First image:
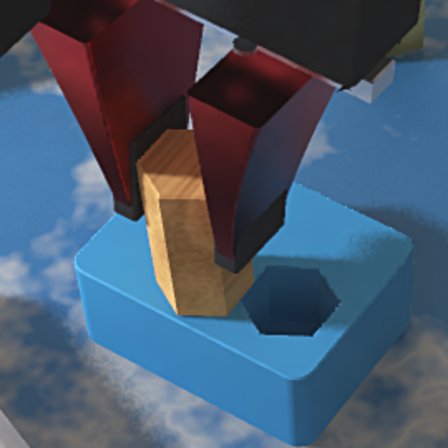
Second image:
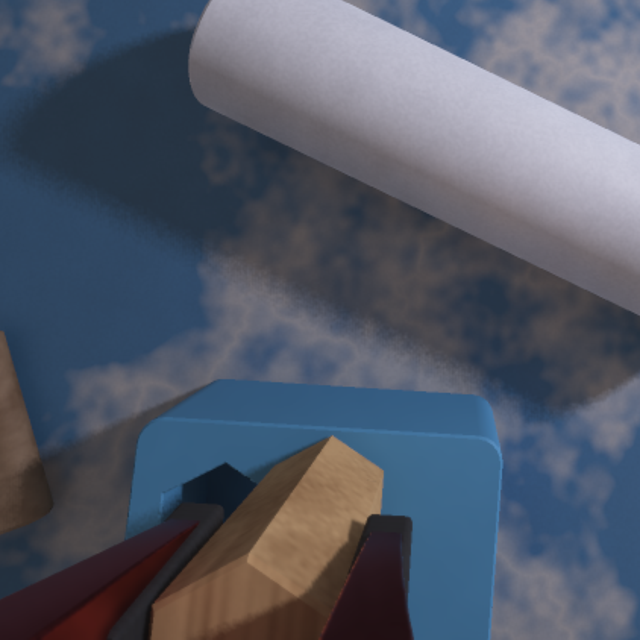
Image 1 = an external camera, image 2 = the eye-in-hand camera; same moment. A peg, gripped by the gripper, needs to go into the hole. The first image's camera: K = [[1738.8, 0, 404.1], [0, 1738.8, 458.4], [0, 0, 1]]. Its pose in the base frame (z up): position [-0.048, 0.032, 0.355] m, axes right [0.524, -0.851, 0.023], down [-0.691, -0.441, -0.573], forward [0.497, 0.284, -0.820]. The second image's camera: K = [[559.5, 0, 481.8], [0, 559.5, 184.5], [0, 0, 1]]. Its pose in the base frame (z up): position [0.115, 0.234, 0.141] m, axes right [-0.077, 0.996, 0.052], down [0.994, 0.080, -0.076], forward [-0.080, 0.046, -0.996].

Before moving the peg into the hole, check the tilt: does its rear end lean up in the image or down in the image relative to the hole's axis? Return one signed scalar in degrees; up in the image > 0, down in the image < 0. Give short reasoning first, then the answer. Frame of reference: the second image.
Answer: Tip at [327, 500]
30 mm back along its center line: [276, 595]
If it were straight, that would be at [278, 606]
The difference has a component of 11.2 px up in the image
At about 7.69 px/mm, that's 11.2 / 7.69 = 1.5 mm
Its rear end leans asin(1.5 / 30) = 3° that way, so its tip points down in the image
Answer: +3
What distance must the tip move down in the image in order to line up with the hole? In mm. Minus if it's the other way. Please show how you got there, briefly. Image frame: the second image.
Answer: Tip at [327, 500], hole at [217, 531]
Gap along the axis ≈ 0.7 mm
Pushed straight in, it lands at [327, 498]
Its miss has a component of 30.3 px up in the image
Scale that way ≈ 5.48 px/mm
Offset = 30.3 / 5.48 = 5.5 mm
Answer: +5.5
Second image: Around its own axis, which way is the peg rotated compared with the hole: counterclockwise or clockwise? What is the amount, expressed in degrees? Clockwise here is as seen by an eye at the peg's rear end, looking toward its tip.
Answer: counterclockwise, 1 degree
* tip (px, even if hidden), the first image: [205, 283]
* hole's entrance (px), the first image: [289, 300]
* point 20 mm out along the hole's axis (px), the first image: [287, 245]
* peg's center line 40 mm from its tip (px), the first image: [190, 173]
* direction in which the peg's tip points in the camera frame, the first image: [-0.01, 0.53, 0.85]
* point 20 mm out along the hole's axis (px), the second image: [162, 602]
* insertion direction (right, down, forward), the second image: [-0.05, 0.08, 1.00]
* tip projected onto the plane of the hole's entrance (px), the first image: [205, 285]
